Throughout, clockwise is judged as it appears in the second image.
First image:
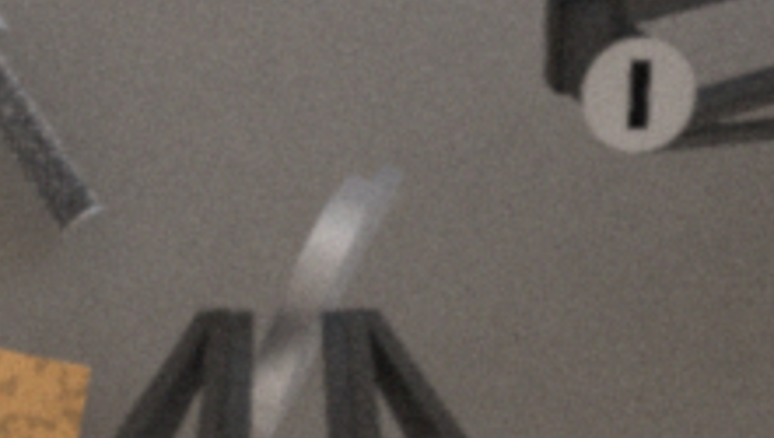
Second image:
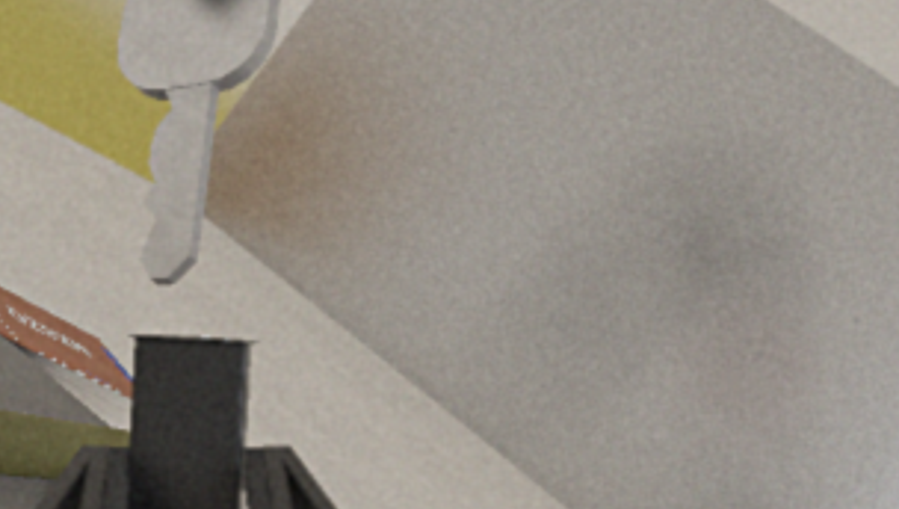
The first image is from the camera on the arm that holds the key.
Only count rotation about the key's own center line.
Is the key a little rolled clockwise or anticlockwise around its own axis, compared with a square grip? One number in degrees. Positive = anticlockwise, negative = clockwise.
22
